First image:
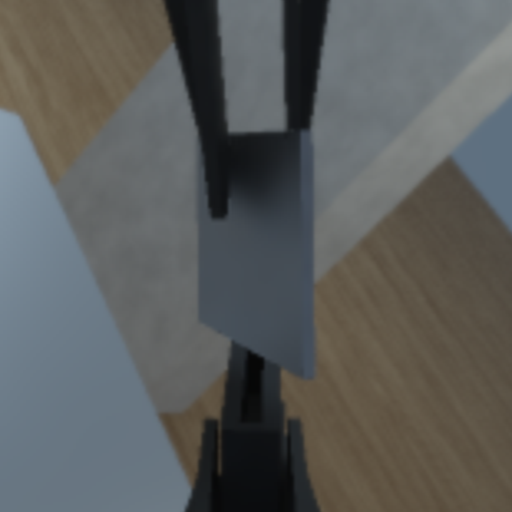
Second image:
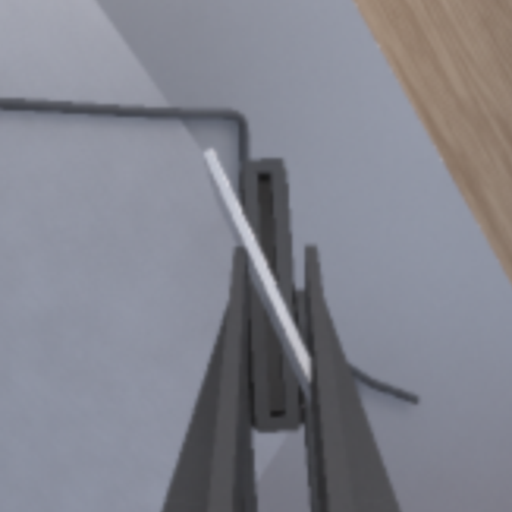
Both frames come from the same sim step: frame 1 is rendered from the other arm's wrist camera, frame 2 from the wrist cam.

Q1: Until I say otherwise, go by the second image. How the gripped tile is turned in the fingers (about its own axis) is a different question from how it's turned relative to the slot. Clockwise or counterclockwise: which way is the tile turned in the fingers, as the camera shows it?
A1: counterclockwise
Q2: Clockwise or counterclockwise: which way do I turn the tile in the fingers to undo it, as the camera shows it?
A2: clockwise
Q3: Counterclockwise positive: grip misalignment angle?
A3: +25°
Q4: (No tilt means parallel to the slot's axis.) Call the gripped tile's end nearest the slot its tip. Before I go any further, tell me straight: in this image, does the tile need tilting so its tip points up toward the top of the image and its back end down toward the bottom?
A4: Yes
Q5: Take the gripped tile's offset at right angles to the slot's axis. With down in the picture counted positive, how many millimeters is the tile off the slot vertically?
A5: 3.0 mm
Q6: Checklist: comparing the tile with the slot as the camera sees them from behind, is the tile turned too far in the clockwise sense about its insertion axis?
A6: No
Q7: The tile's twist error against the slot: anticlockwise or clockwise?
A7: The twist error is anticlockwise.
